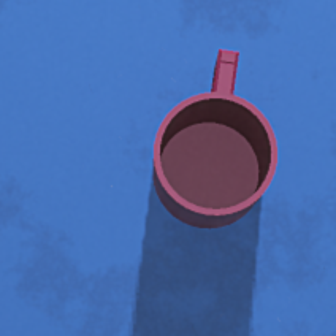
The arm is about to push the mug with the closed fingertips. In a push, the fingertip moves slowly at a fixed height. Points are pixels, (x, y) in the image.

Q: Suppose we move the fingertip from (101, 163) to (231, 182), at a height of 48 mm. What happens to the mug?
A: It slides, and turns counterclockwise by about 35° (seen from above).
